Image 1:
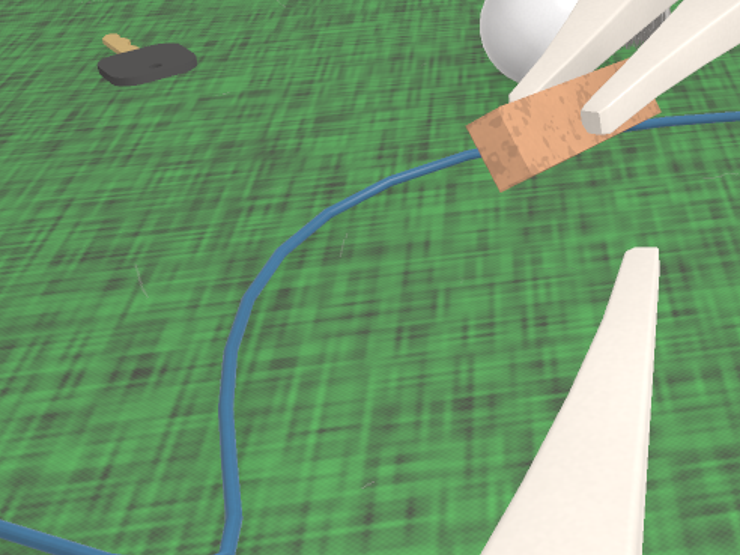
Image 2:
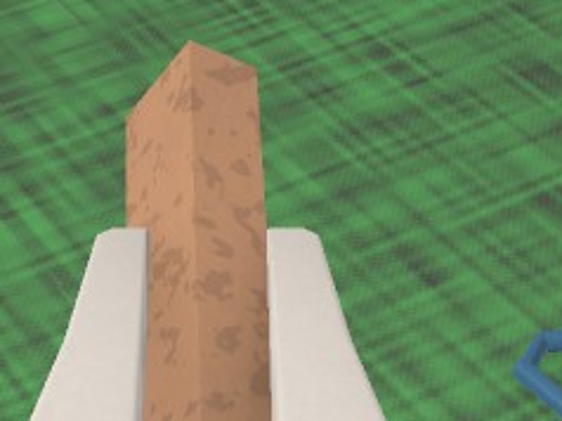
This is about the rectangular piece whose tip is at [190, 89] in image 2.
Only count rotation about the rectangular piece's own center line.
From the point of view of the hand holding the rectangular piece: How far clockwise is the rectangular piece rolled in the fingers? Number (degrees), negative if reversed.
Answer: +31
